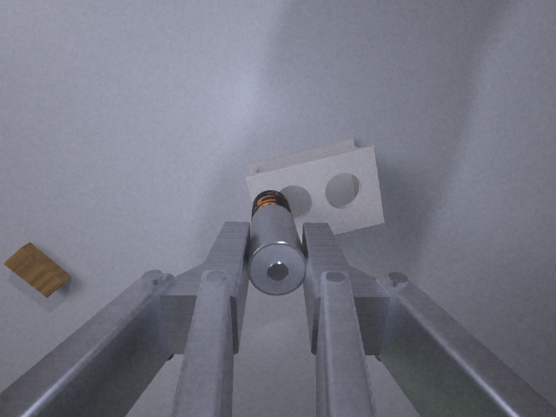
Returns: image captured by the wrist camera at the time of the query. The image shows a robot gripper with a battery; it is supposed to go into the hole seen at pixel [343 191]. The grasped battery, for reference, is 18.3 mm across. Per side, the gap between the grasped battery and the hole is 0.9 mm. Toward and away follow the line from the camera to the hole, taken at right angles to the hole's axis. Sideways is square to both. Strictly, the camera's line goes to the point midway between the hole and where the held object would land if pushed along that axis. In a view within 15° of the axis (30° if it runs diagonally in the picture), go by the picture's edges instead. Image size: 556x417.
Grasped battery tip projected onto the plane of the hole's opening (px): (269, 200)
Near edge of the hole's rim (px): (335, 175)
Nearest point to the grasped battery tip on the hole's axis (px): (349, 197)
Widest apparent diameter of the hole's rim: 38 px
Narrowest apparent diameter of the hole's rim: 35 px
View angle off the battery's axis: 17°
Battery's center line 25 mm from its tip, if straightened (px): (272, 225)
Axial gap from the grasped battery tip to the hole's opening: 12.7 mm
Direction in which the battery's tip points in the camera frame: [-0.06, -0.30, 0.95]
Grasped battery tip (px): (270, 207)
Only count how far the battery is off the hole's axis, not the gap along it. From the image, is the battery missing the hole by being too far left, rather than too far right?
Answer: Yes
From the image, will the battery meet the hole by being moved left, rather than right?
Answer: No
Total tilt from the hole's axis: 1°
